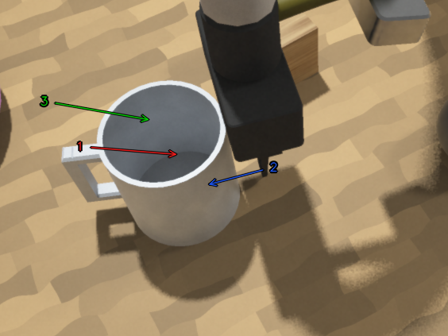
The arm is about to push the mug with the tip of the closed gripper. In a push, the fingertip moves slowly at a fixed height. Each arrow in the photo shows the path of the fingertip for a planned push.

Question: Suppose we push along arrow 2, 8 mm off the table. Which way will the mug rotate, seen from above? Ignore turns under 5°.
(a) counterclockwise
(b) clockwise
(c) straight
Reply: c
